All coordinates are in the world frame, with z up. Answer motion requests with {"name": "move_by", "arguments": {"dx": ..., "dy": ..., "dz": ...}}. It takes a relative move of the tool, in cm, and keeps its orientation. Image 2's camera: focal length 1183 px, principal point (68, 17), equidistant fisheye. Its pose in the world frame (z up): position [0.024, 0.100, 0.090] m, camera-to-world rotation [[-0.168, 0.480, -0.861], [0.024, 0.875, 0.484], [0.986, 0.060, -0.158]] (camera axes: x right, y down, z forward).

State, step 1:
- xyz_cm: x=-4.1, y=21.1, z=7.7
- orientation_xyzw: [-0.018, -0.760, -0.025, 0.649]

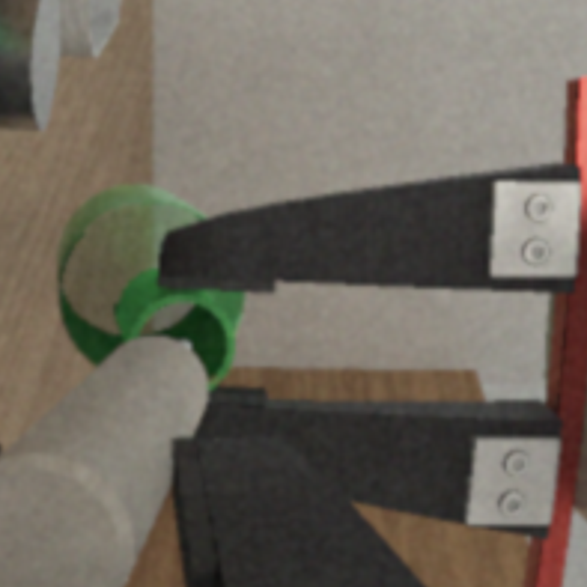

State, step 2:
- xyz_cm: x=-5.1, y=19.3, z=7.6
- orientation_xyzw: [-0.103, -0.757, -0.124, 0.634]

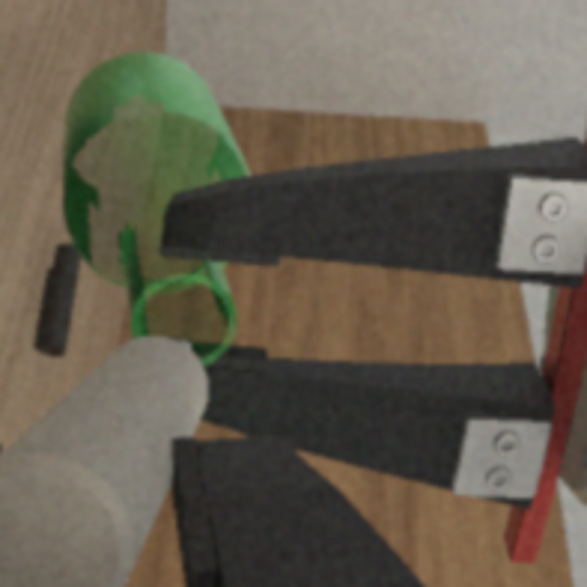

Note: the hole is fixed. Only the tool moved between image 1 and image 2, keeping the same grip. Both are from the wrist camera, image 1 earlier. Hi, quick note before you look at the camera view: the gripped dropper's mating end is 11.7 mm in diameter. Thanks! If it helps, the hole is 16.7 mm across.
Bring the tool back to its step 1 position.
{"name": "move_by", "arguments": {"dx": 1.0, "dy": 1.8, "dz": 0.1}}
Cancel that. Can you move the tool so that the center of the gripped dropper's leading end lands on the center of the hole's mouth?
{"name": "move_by", "arguments": {"dx": -1.5, "dy": 0.9, "dz": -0.1}}
